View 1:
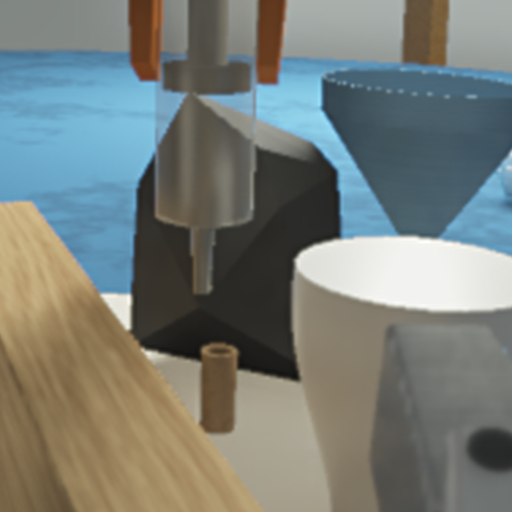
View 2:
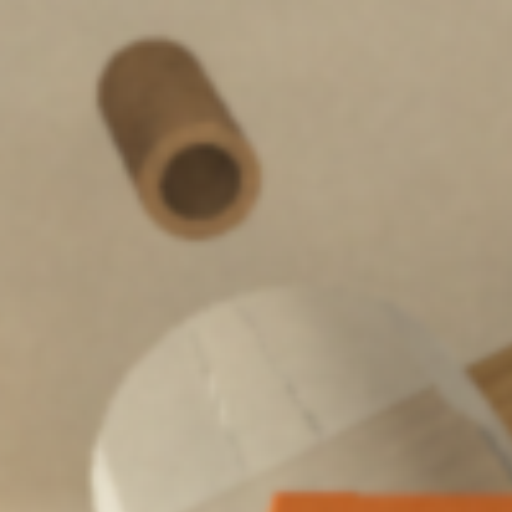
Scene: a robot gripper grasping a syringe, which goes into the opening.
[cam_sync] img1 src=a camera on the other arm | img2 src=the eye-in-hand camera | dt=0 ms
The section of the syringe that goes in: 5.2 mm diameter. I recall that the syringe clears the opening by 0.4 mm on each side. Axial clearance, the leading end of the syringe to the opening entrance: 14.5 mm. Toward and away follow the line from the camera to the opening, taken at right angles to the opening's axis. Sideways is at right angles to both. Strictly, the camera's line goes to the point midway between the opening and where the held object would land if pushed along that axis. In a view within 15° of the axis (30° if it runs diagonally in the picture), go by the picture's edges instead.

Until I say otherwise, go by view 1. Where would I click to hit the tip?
(201, 291)

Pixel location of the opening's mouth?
(219, 350)

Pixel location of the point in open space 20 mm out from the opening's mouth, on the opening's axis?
(221, 272)

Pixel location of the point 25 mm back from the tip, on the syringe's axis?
(204, 191)

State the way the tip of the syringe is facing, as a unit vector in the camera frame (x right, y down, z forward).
[-0.02, 0.92, 0.40]

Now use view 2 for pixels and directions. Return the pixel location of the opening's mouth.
(200, 182)

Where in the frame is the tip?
(222, 331)

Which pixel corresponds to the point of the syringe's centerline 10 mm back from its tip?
(255, 397)

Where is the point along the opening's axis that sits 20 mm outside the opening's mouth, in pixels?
(261, 294)

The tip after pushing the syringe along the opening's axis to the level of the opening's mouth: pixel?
(181, 247)

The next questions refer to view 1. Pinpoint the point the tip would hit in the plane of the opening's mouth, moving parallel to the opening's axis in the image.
(200, 347)

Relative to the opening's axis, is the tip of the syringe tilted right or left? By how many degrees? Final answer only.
0 degrees

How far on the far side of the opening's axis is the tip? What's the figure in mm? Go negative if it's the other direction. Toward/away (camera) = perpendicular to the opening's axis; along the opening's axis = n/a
1.9

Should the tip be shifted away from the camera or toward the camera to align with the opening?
Toward
